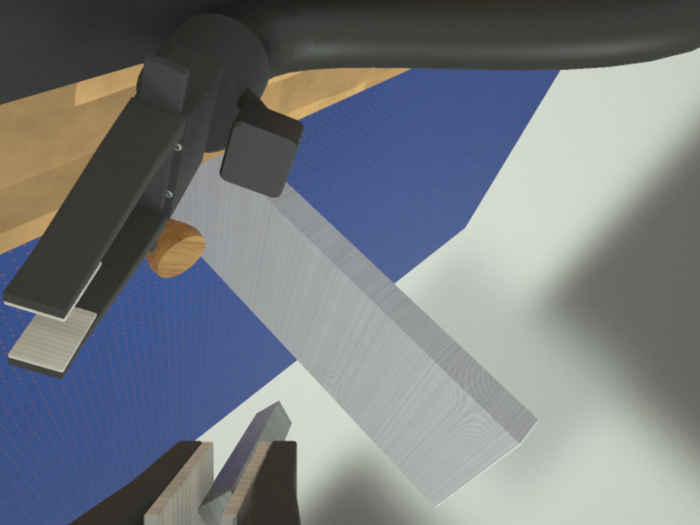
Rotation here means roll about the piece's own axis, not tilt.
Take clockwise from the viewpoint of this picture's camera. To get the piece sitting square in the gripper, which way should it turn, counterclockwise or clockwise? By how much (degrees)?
clockwise, 30°
